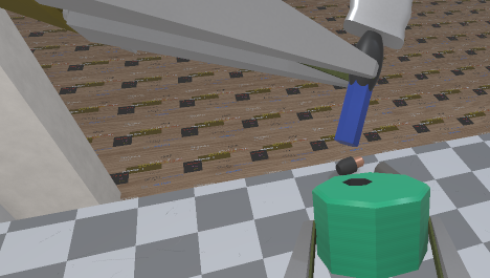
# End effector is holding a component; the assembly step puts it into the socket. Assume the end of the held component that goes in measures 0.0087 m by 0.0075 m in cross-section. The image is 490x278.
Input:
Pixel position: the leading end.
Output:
[346, 143]
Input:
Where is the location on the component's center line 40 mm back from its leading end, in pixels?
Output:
[374, 32]
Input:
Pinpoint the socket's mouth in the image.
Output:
[357, 181]
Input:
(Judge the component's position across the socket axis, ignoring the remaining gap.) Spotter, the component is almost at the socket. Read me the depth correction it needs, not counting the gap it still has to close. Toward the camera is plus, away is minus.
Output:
+13.1 mm
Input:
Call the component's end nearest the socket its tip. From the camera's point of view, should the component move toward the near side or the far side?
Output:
Toward the near side.
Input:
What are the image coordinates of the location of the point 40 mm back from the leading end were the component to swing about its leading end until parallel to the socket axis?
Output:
[340, 13]
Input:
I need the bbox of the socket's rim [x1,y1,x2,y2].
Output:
[343, 178, 371, 185]
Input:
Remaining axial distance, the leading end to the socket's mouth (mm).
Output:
10.5 mm
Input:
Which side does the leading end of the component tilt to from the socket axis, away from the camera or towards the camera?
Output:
Towards
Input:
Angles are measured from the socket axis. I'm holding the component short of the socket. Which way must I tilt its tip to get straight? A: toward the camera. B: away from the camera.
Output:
B
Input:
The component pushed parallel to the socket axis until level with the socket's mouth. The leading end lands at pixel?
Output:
[347, 172]
